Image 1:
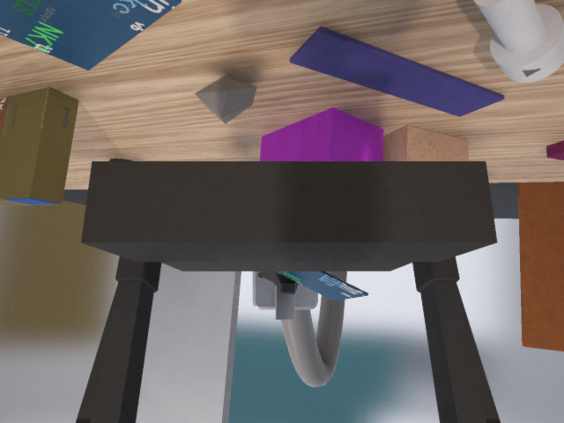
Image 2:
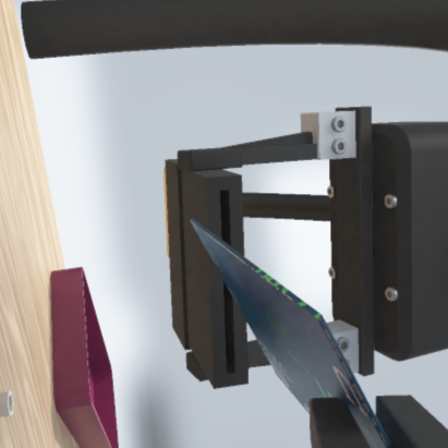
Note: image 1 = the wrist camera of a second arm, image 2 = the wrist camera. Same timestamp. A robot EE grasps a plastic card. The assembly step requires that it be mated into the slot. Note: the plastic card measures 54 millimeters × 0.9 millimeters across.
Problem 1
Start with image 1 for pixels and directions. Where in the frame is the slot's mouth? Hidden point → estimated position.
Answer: (286, 253)
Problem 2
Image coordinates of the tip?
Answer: (293, 257)
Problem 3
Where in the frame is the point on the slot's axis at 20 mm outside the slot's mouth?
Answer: (285, 261)
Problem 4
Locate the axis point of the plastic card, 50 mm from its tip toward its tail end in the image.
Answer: (290, 271)
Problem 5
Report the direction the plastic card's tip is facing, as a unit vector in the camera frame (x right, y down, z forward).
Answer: [0.00, -0.25, -0.97]
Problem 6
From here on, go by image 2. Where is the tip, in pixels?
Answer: (235, 298)
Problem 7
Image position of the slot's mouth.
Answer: (227, 283)
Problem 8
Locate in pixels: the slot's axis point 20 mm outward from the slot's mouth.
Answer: (248, 303)
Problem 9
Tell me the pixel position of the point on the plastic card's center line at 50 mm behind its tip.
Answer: (303, 369)
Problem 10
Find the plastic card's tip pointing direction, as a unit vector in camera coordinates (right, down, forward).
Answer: [-0.23, -0.08, 0.97]
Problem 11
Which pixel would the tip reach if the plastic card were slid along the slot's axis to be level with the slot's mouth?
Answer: (228, 291)
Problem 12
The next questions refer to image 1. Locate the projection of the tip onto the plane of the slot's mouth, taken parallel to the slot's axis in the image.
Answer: (294, 254)
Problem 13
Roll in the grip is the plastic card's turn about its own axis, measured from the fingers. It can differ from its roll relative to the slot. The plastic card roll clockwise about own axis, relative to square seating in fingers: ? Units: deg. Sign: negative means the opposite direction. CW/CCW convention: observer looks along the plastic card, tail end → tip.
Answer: -27
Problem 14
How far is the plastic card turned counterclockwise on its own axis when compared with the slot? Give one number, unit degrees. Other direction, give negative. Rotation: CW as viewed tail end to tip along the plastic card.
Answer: 27
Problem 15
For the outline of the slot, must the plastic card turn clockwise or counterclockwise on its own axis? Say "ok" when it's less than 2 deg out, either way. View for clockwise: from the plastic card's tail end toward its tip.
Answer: clockwise
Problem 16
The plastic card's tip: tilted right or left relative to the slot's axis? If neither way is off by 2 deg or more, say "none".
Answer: none
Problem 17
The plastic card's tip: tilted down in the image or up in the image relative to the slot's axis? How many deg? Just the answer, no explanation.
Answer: down, 1 deg
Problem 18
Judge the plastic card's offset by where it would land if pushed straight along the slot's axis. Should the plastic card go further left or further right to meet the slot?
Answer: left
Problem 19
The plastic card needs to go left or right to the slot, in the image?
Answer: Left
